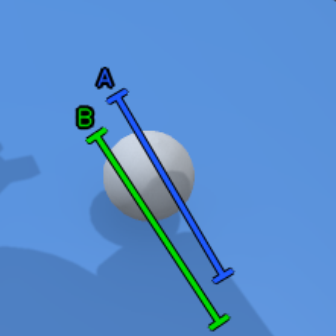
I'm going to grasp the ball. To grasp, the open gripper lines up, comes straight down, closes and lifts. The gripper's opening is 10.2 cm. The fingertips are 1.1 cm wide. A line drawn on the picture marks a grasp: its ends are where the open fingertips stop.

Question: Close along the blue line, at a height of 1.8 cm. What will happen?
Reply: It's held firmly, and lifts cleanly.
